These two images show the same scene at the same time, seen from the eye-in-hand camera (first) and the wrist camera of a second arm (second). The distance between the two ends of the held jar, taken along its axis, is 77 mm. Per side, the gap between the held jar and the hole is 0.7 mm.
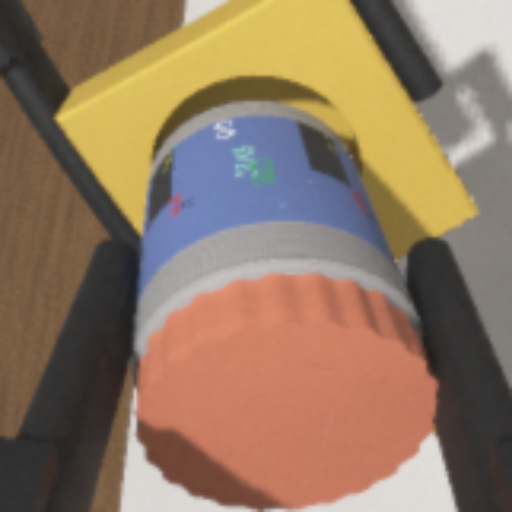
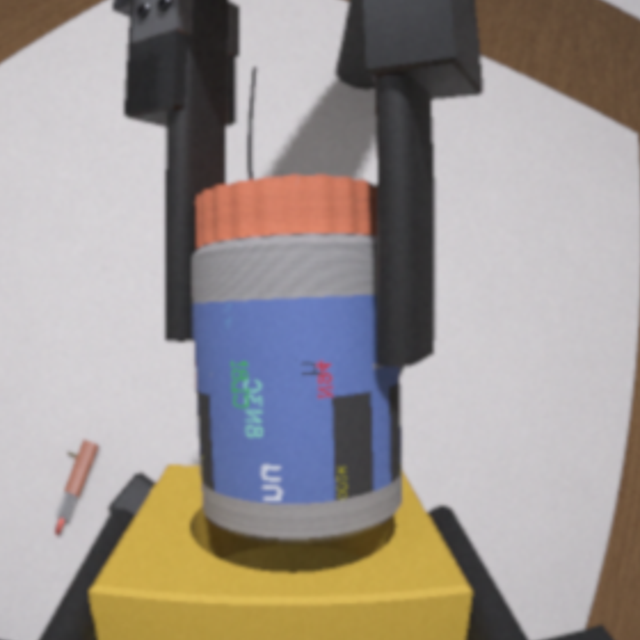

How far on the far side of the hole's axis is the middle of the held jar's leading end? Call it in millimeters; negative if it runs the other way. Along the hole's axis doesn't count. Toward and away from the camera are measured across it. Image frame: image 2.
2.3
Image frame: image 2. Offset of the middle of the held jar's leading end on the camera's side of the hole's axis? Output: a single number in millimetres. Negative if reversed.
-2.3
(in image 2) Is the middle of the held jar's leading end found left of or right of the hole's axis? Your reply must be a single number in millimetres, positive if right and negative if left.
2.4
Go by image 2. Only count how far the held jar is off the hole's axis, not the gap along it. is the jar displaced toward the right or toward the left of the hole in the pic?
toward the right
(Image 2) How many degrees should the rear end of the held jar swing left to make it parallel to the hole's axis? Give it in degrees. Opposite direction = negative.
-2
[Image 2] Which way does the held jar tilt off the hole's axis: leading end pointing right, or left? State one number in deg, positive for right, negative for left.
2
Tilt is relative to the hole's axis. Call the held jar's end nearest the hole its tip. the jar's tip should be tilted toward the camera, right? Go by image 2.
no
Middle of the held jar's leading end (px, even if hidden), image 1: [252, 189]
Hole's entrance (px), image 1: [256, 172]
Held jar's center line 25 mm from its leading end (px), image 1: [261, 248]
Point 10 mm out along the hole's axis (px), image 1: [256, 191]
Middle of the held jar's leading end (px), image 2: [302, 508]
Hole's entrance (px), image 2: [292, 522]
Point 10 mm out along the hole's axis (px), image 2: [292, 485]
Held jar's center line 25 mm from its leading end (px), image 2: [299, 411]
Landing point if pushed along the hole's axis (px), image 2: [302, 518]
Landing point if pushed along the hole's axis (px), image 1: [252, 184]
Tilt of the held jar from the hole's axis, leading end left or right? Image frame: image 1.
Left
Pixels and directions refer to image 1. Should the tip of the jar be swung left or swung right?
It should be swung right.
